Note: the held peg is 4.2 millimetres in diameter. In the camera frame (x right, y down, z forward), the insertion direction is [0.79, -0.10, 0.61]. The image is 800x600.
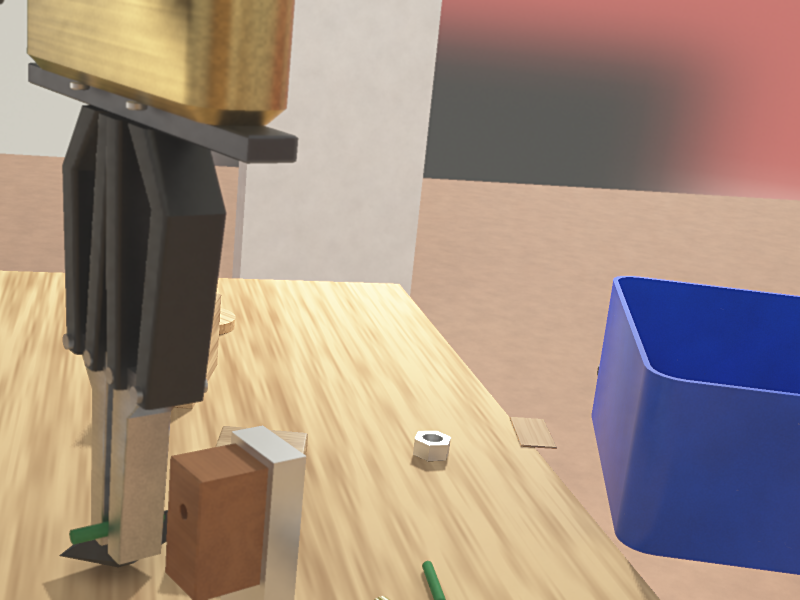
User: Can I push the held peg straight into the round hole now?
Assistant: Yes. It's lined up and straight, so slide it straight in.
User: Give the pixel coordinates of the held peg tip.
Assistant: (164, 515)
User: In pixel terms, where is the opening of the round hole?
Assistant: (183, 511)
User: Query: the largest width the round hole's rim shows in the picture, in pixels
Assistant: 16 px
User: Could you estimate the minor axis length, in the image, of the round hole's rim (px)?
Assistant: 7 px
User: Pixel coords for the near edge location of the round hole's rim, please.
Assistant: (186, 510)
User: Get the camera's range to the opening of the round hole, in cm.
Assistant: 34.0 cm
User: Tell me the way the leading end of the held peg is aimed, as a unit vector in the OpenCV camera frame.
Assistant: [0.78, -0.10, 0.62]
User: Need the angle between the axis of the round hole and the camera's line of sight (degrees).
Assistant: 65°
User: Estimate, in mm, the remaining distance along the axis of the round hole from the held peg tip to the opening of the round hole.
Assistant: 6.1 mm
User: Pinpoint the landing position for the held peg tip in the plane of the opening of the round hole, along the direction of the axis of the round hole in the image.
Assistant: (183, 511)
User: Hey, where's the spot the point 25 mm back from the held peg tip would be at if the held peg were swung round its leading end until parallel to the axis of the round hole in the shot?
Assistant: (81, 535)
